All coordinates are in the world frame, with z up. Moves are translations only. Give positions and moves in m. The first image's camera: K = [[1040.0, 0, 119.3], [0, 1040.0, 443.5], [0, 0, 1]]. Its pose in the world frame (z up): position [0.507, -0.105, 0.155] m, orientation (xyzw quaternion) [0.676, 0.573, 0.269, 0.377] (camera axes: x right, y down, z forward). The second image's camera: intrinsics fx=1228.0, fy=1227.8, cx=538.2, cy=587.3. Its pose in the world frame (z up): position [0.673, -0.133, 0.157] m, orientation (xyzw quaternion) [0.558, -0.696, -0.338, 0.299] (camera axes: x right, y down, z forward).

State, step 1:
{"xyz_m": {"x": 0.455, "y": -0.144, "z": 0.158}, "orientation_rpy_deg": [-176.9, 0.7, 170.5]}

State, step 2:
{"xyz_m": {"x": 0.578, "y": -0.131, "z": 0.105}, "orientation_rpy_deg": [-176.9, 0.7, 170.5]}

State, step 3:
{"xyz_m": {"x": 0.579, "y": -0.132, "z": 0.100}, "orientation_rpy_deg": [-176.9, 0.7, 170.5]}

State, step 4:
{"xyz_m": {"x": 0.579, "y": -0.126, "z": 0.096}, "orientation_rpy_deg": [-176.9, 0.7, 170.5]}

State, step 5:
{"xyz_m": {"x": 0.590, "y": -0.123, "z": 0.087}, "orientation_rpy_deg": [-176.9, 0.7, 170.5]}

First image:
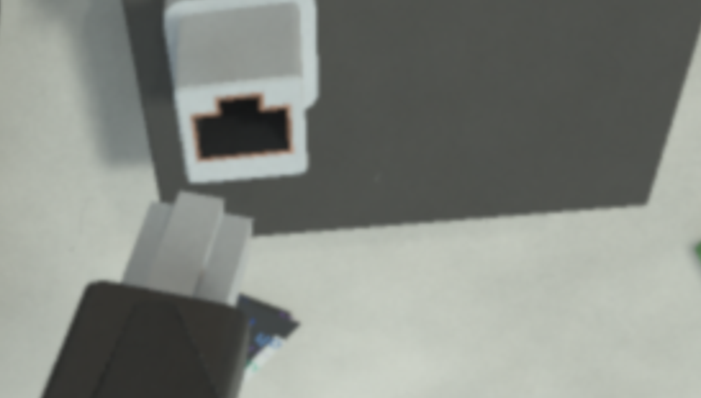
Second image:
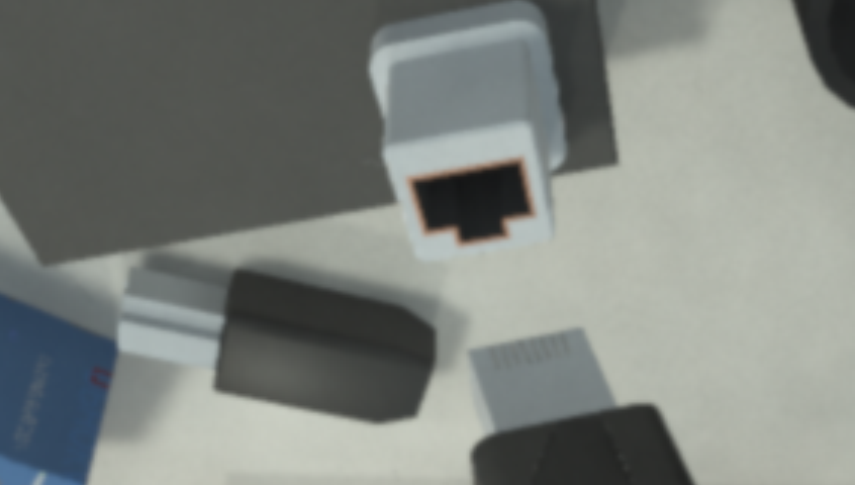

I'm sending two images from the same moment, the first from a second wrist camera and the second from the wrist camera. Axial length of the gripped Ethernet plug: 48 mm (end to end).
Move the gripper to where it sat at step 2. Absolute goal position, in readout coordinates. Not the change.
{"x": 0.578, "y": -0.131, "z": 0.105}
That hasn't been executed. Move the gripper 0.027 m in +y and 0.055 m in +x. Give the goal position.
{"x": 0.645, "y": -0.096, "z": 0.087}
